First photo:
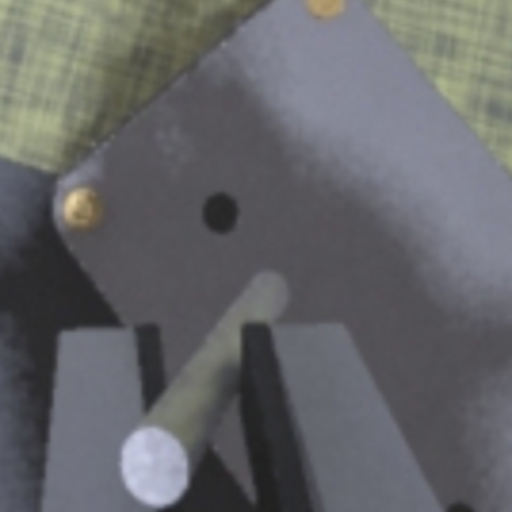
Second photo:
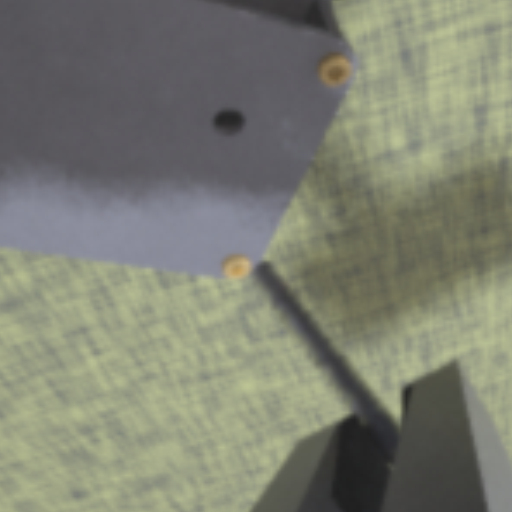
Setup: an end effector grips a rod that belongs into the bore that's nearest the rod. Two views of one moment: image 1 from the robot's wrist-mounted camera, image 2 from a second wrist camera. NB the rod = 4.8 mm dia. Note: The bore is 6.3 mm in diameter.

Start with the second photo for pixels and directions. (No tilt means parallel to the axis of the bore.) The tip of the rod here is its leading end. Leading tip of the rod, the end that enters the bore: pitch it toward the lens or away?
Toward the lens
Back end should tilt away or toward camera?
away
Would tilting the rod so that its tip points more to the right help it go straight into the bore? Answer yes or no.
yes
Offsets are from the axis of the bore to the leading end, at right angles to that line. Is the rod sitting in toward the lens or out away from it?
in
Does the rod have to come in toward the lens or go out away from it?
out
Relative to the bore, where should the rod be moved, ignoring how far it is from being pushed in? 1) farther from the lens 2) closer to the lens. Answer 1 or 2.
1
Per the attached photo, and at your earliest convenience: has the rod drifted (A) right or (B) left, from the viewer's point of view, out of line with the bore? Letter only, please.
B
